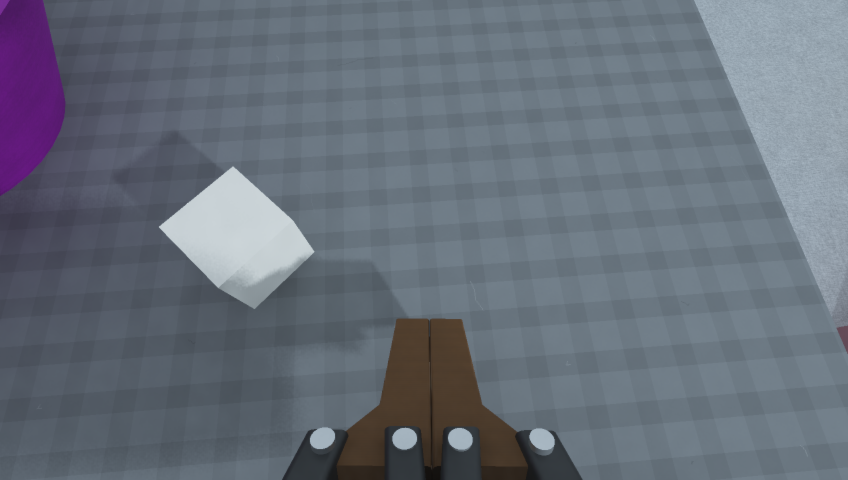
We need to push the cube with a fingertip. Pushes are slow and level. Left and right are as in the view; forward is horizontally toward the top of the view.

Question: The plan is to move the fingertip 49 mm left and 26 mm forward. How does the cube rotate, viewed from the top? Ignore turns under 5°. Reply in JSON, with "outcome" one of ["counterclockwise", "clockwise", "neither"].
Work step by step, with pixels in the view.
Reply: The push goes from (428, 338) to (263, 250).
In the view, it goes mostly left.
The center of mass is at (244, 240). Projected to the push's height, it's at (240, 236).
The push's line passes through the center of mass.
Pushing left, through the center of mass, slides it with almost no turn.
Answer: {"outcome": "neither"}

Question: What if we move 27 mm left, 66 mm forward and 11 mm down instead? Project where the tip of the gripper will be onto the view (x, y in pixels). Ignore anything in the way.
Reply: (352, 155)
